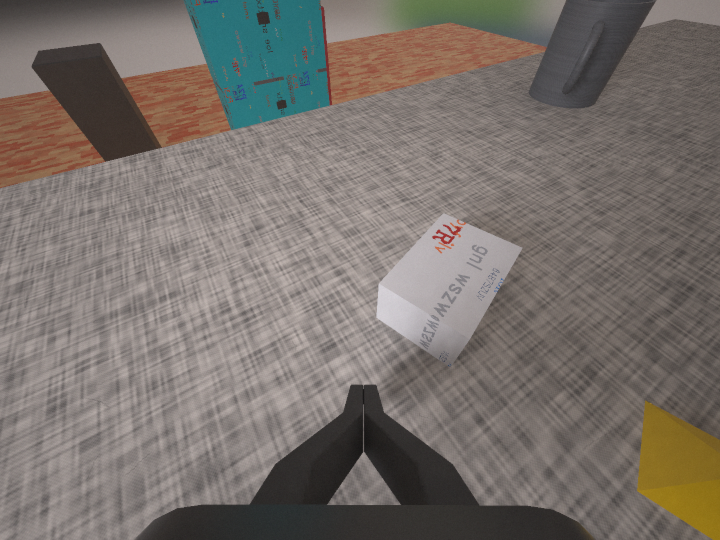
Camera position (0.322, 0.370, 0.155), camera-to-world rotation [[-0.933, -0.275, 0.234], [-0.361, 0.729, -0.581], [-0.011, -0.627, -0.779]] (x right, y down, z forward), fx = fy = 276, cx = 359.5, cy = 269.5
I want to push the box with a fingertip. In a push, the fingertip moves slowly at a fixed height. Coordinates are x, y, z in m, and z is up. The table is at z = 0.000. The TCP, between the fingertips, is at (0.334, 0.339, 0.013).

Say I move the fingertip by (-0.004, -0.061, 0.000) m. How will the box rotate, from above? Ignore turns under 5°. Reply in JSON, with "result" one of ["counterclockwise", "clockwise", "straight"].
{"result": "clockwise"}
